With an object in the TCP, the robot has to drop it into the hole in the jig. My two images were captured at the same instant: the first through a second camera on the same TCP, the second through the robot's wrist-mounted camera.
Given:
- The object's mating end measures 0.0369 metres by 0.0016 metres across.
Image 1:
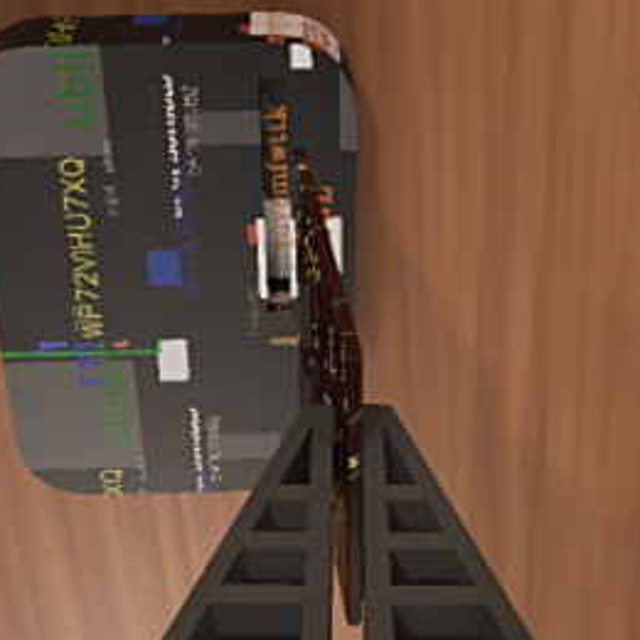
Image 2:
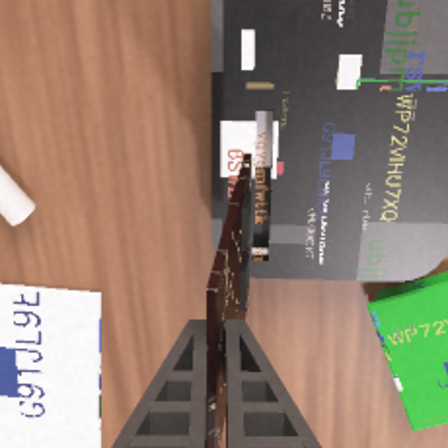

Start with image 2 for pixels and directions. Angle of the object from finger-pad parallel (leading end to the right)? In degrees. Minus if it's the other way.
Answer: 8
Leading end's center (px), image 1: (301, 271)
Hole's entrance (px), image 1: (276, 201)
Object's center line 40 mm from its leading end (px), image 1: (344, 455)
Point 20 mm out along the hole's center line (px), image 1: (275, 270)
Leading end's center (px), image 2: (246, 232)
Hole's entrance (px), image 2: (262, 189)
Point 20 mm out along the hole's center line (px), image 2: (263, 233)
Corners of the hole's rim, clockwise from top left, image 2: (256, 109), (274, 109), (268, 261), (252, 260)
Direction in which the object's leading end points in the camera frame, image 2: [0.17, -0.54, 0.82]
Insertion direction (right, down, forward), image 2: [0.06, -0.55, 0.84]
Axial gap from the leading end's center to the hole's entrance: 19.9 mm
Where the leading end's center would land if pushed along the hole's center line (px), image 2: (247, 188)
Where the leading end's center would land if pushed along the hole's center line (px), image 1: (299, 202)
